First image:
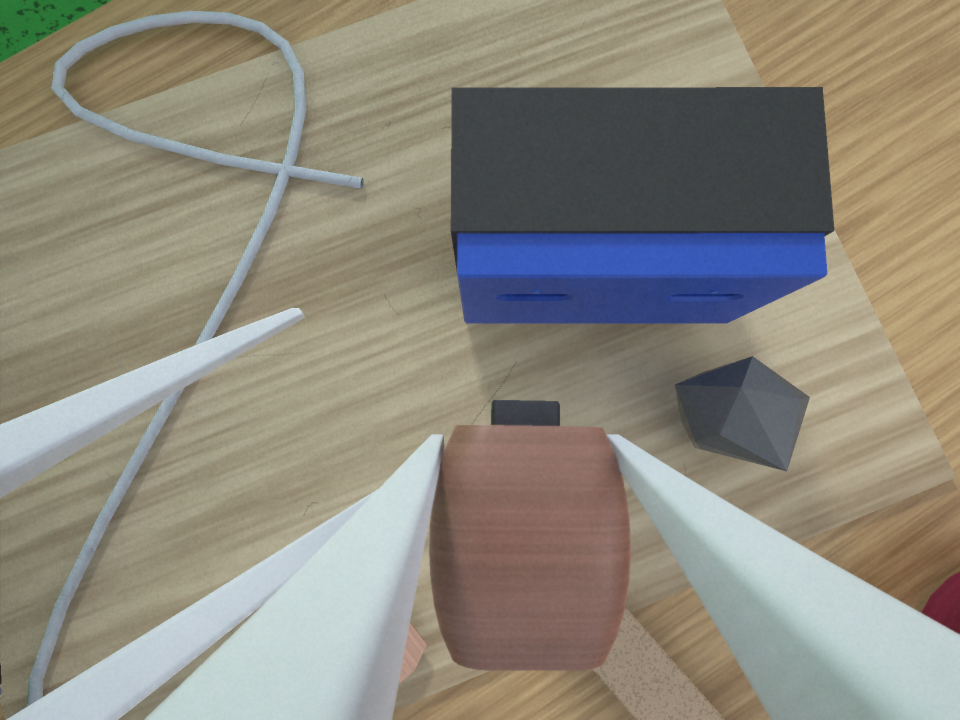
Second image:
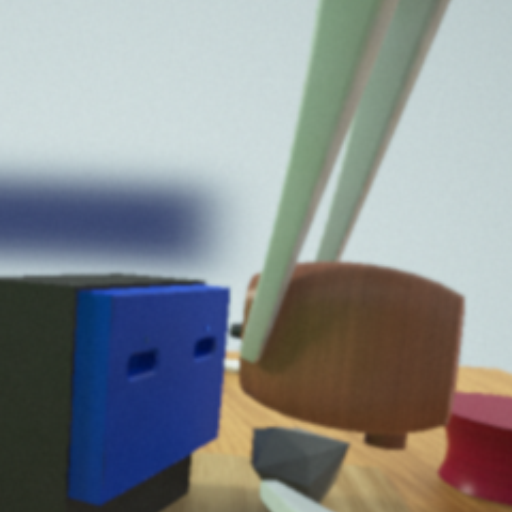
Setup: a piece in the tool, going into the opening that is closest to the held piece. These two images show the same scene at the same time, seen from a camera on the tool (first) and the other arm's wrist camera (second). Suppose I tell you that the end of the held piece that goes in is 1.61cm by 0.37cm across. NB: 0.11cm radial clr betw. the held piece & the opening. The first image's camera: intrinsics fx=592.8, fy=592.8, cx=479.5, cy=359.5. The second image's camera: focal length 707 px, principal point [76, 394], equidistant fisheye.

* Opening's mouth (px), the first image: [533, 297]
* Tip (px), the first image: [525, 400]
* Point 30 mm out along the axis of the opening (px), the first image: [535, 412]
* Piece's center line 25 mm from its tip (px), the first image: [525, 510]
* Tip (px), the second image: [240, 329]
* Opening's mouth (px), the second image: [144, 364]
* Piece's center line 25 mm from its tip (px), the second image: [337, 341]
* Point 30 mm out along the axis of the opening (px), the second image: [247, 379]
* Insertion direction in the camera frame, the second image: [-0.84, -0.15, 0.52]
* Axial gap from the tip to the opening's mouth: 27.9 mm
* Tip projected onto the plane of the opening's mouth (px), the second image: [141, 318]
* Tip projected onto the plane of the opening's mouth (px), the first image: [524, 284]
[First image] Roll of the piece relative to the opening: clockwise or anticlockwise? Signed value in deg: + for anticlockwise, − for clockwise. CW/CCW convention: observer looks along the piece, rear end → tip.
-2.6
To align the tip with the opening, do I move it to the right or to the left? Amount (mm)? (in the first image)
2.3 mm right
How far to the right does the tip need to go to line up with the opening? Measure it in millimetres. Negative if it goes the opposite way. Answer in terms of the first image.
2.3
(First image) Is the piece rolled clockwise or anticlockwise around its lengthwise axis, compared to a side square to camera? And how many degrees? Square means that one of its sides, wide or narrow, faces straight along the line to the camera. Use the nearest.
6.8° clockwise
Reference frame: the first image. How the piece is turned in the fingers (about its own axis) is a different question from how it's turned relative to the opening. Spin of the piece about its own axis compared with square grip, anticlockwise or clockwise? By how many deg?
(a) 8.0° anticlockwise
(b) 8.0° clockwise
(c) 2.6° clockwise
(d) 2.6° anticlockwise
c
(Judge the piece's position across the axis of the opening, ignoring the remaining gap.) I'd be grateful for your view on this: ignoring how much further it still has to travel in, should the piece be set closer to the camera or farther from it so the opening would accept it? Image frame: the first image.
farther
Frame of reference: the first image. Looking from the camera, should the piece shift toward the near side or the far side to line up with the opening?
Far side
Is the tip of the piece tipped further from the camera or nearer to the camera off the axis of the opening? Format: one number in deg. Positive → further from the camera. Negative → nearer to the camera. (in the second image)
0.9
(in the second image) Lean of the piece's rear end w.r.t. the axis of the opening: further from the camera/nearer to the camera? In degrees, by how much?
0.9° nearer
